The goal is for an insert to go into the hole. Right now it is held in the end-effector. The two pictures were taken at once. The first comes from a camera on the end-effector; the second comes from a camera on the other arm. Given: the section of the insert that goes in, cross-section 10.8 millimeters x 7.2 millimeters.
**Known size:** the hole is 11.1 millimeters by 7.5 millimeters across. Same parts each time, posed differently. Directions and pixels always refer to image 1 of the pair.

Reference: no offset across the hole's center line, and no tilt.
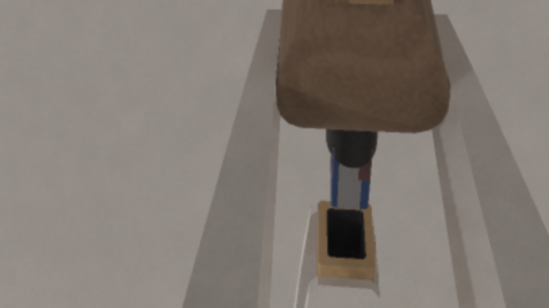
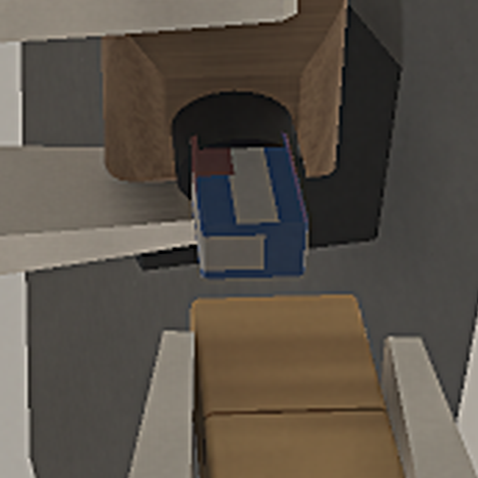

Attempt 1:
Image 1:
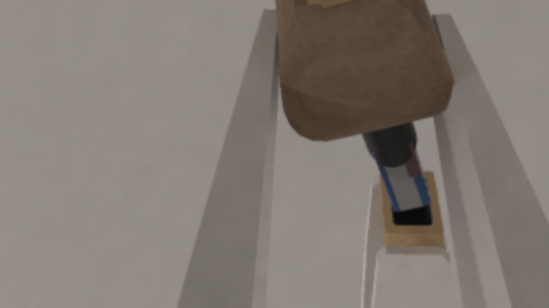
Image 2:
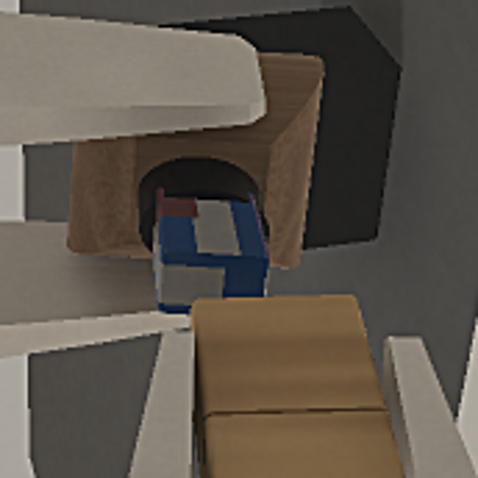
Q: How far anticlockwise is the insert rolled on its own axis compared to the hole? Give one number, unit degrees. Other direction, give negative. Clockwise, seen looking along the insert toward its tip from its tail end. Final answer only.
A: 5
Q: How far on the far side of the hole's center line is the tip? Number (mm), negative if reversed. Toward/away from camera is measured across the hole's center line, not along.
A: -4.6
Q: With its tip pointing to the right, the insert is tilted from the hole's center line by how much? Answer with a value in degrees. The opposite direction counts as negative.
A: 12
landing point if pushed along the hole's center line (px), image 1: (408, 220)

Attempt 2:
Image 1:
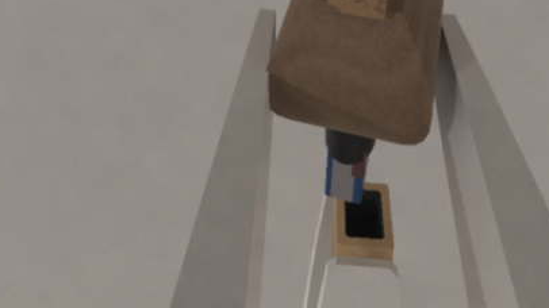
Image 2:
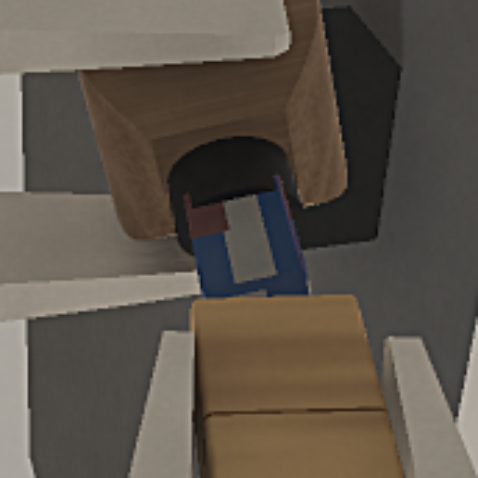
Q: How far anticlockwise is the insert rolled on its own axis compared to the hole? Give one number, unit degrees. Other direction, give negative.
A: -11
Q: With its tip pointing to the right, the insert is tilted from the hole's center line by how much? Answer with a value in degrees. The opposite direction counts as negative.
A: -1
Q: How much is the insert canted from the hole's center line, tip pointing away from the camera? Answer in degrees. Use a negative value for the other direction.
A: 2
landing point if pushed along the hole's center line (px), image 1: (344, 211)
